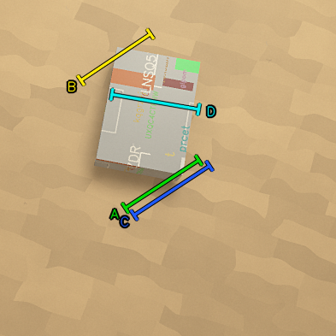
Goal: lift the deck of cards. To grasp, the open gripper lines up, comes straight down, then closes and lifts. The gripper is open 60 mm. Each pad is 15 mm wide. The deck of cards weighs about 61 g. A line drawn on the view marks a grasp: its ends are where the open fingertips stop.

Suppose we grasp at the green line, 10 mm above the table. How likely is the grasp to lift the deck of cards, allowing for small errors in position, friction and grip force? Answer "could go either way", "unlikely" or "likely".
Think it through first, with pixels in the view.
Open fingertips: (125, 208) and (198, 160)
Way in: clear.
The fingers overlap it by 6 mm from their tips.
They meet a corner or a slope.
That's too steep for friction to hold.
Answer: unlikely
